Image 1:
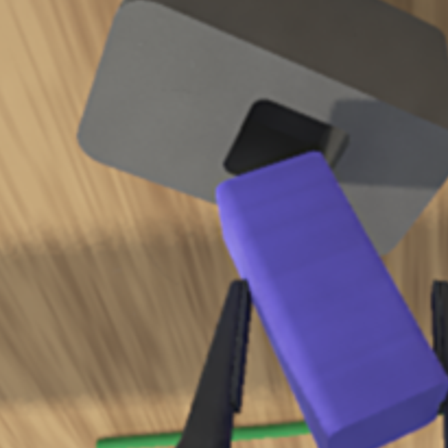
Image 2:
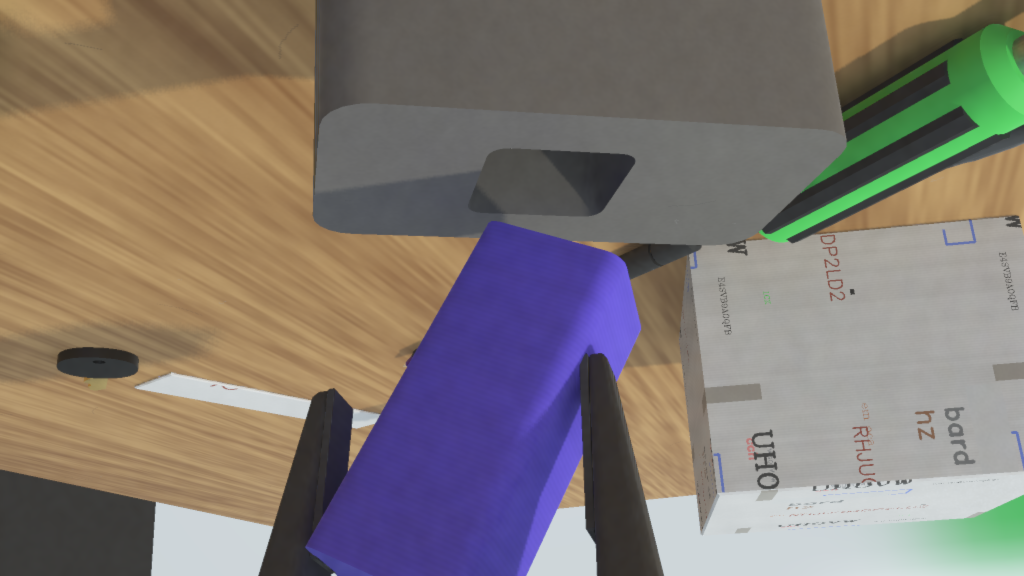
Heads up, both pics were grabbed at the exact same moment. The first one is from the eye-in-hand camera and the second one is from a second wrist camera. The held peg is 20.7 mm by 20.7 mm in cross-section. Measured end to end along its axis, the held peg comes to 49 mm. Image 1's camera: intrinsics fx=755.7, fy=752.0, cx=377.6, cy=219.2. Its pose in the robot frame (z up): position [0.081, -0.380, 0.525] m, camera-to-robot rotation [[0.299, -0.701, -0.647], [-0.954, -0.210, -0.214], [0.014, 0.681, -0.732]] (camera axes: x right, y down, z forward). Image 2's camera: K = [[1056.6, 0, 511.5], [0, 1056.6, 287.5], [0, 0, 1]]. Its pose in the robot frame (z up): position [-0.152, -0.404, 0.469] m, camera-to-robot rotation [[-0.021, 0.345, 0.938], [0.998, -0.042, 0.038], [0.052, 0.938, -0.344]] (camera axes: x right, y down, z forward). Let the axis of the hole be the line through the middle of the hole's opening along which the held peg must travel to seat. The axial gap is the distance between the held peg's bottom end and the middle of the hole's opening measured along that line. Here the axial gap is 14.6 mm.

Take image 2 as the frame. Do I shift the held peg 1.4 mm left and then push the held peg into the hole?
No. Swing the held peg's rear end 28.0° right and 9.1° to the far side, pivoting on its tip. Roll it 27.2° clockwise, as seen from its rear end. Then make that move, and push it straight in.
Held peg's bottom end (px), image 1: (272, 199)
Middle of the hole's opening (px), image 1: (286, 152)
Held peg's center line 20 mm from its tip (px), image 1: (314, 283)
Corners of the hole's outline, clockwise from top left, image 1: (257, 94), (355, 135), (311, 204), (219, 169)
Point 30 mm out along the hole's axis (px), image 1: (273, 257)
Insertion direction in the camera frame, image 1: [-0.01, -0.68, 0.73]
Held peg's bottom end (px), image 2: (565, 278)
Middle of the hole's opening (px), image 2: (548, 184)
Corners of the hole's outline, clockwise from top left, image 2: (490, 147), (641, 154), (598, 217), (464, 212)
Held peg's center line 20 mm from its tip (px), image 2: (503, 400)
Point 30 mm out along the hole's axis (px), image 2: (562, 386)
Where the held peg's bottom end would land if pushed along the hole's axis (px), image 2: (558, 183)
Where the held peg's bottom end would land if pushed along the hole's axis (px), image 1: (278, 152)

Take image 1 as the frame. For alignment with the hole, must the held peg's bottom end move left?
No

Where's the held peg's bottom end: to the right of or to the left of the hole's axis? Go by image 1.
Left

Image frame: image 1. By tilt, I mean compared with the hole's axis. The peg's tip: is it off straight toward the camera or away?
Toward, by 10.0°.

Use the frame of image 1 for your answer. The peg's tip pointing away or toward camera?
toward
